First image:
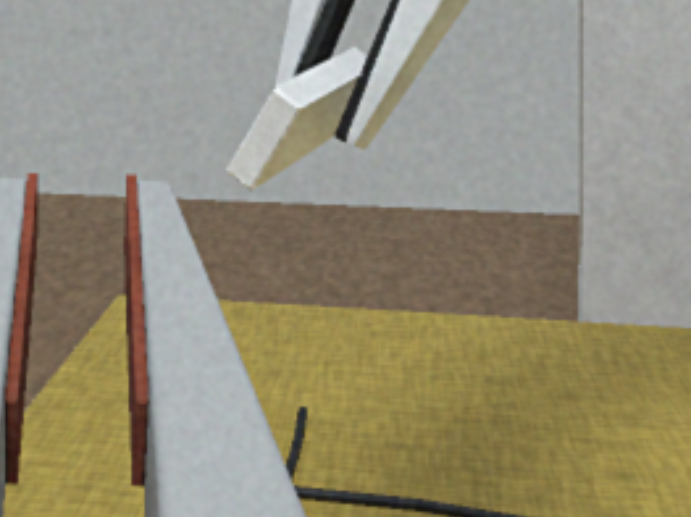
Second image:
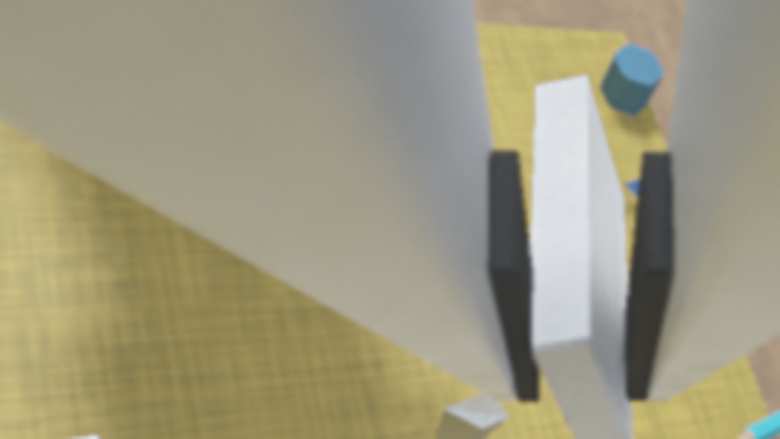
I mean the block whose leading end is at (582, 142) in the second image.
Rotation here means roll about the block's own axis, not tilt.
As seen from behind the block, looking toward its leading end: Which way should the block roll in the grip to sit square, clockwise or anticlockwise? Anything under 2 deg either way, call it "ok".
Clockwise

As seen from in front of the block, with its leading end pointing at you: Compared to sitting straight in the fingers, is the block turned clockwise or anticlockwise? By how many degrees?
14.3 deg clockwise

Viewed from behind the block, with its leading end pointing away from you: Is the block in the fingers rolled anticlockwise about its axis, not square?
Yes
